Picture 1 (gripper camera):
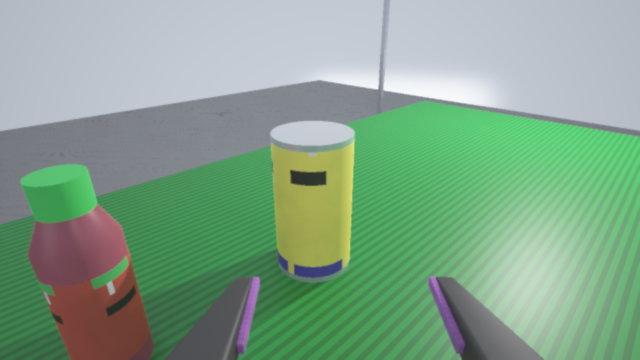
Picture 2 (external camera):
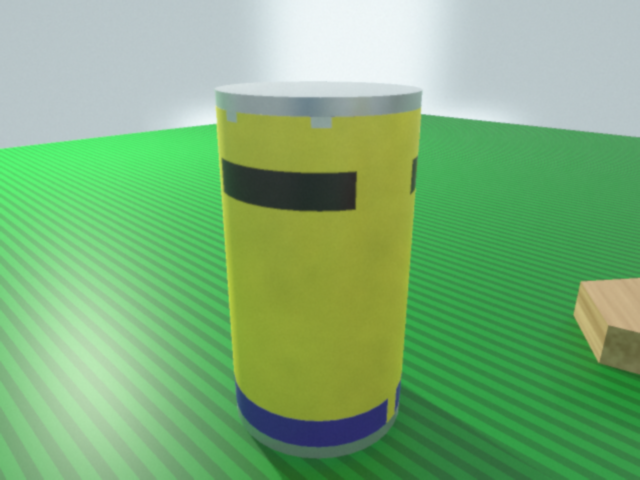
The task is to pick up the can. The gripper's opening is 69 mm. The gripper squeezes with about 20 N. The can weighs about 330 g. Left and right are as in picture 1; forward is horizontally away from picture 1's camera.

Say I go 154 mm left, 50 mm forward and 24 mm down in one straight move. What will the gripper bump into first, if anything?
The bottle
